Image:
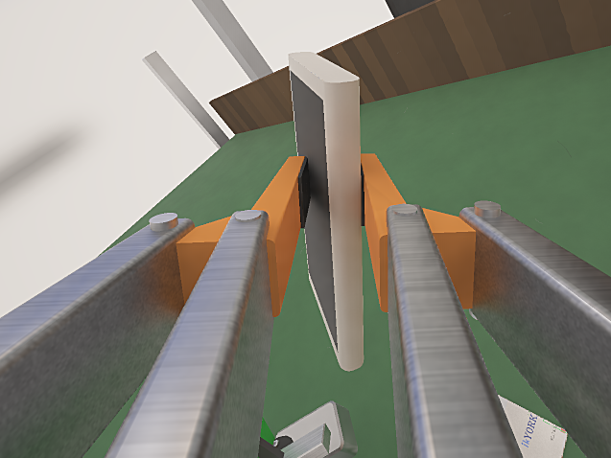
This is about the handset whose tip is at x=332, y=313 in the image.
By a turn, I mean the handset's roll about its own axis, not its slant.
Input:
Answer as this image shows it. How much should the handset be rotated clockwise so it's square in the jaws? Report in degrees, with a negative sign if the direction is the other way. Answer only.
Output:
18.1
